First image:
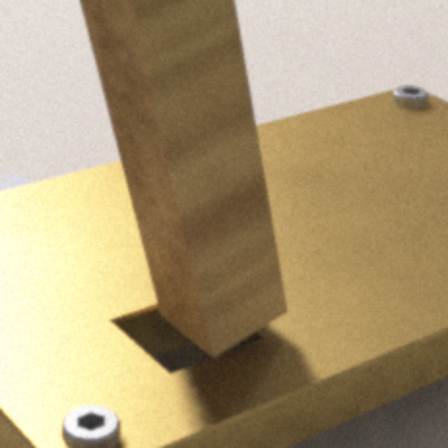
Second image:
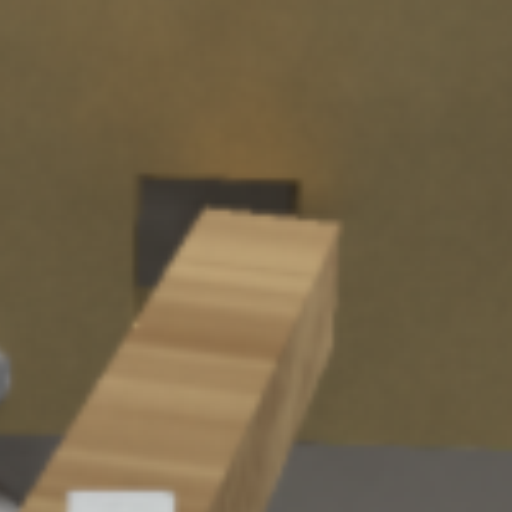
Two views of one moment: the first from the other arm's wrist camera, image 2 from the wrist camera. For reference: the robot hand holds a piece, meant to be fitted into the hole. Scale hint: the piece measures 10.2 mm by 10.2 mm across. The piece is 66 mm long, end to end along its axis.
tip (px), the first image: [223, 313]
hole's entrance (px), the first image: [186, 329]
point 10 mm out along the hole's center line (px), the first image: [187, 250]
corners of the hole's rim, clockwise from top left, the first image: [112, 320], [199, 290], [259, 337], [171, 371]
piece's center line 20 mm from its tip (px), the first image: [191, 163]
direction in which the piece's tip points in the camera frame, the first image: [0.14, 0.77, 0.62]
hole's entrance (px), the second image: [215, 254]
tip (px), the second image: [268, 279]
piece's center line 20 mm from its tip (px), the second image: [212, 389]
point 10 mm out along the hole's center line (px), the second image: [218, 308]
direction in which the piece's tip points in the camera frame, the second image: [0.21, -0.40, 0.89]
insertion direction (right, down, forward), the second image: [-0.02, -0.42, 0.91]
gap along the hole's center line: 1.4 mm
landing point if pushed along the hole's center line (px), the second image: [268, 272]
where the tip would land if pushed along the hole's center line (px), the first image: [223, 323]
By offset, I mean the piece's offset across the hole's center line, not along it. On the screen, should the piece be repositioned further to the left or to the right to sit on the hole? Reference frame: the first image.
It should be repositioned further to the left.
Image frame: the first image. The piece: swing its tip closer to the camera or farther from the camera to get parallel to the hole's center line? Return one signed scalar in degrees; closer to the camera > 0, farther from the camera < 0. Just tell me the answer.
8
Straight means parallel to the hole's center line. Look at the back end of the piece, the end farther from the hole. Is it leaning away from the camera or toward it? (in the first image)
Toward it
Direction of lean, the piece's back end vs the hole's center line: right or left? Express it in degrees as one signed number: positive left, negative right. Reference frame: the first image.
11
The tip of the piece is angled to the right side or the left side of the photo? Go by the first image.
It is angled to the right side.
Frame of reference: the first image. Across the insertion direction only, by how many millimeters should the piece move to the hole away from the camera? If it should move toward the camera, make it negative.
-1.3 mm
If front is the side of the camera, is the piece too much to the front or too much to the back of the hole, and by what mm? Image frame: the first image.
Too much to the back, 1.3 mm.
